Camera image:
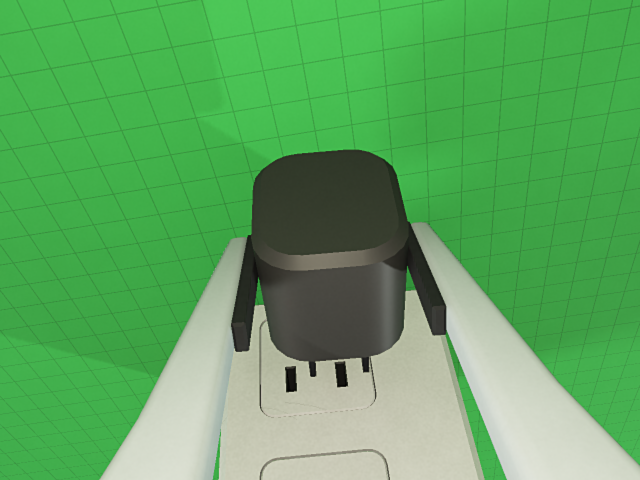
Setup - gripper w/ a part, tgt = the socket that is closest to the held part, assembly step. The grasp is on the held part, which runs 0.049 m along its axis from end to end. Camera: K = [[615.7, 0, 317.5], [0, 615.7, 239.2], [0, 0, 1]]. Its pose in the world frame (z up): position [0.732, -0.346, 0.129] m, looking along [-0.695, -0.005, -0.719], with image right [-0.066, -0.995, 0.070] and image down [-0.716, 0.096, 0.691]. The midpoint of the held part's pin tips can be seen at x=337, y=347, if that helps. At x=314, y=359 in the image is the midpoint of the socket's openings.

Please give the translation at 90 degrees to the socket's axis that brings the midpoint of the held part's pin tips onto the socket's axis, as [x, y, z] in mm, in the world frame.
[0.0, 6.0, -1.0]
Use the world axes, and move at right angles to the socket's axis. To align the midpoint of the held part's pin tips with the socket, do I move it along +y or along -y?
+y
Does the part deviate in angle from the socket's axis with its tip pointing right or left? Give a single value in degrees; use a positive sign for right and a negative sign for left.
0
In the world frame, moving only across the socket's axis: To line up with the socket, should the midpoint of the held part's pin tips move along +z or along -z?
-z
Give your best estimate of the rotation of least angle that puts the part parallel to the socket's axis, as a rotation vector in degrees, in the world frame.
[0, 0, 0]
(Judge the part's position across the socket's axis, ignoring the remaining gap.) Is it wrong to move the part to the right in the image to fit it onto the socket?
Yes
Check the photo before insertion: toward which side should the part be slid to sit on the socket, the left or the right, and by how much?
The left, 6.0 mm
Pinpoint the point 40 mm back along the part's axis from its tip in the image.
x=329, y=231
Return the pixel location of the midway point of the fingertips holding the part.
x=329, y=239
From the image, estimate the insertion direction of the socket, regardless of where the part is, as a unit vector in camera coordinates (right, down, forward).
[0.06, 0.72, 0.69]
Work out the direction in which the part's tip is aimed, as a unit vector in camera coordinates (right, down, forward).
[0.06, 0.72, 0.69]
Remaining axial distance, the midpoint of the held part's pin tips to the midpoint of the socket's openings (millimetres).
5.7 mm
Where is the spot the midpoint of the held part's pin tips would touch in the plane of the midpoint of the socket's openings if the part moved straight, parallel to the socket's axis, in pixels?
x=338, y=360
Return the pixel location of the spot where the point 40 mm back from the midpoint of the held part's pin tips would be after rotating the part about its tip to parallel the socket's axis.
x=329, y=231
